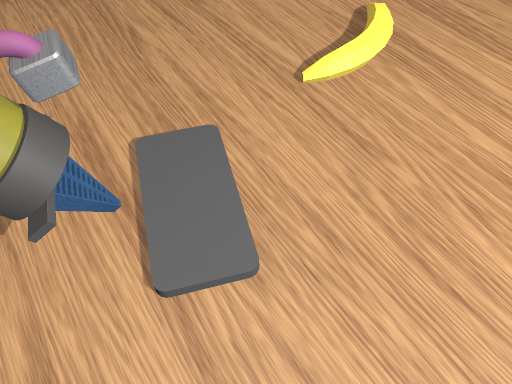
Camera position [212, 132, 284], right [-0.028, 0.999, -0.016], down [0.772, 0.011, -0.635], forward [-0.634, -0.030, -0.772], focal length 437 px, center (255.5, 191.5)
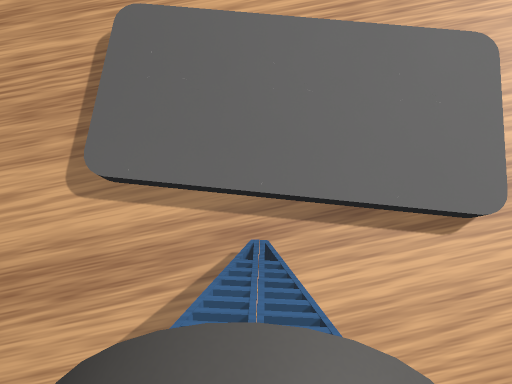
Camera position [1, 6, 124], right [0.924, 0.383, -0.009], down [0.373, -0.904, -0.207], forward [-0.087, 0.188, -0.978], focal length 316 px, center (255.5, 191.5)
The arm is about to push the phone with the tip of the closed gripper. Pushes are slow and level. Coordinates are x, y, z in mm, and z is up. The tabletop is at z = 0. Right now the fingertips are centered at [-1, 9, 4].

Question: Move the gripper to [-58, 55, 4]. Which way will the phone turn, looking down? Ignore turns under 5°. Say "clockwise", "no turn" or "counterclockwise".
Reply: clockwise
